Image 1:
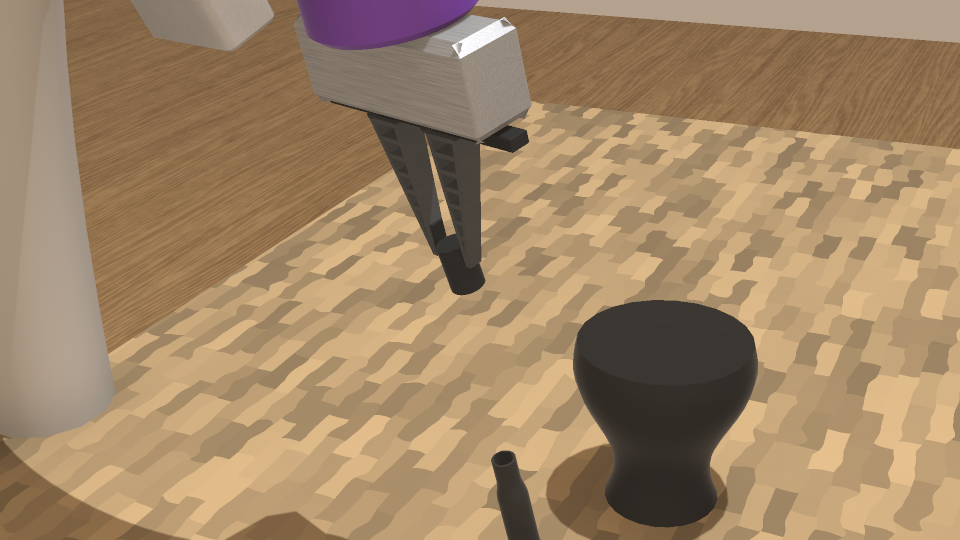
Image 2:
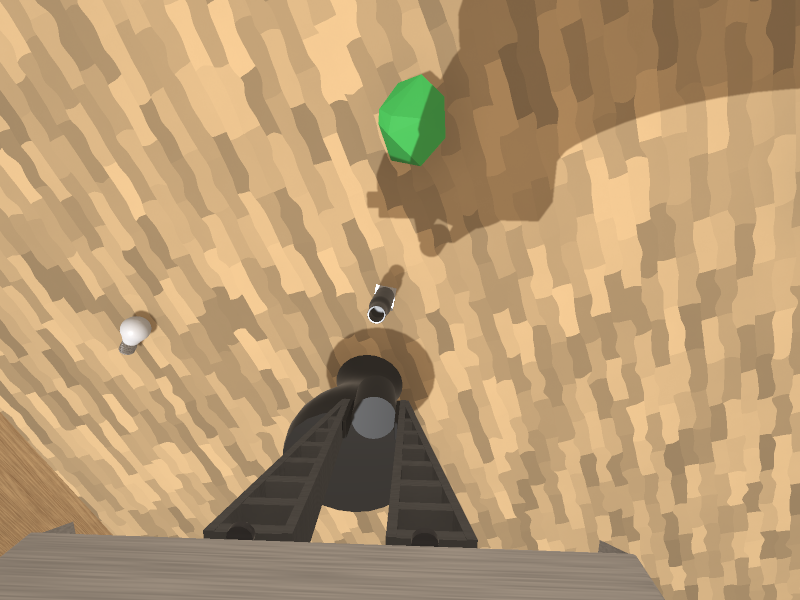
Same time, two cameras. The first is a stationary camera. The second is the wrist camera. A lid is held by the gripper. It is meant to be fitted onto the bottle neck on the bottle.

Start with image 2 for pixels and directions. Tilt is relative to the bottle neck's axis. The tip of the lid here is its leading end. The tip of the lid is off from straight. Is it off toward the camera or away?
away
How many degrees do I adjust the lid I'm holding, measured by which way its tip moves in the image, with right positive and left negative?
2.8°
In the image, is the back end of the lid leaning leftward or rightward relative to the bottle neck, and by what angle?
Rightward, 2.8°
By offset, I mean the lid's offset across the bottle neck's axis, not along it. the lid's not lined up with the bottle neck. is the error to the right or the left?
to the right
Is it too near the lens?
No
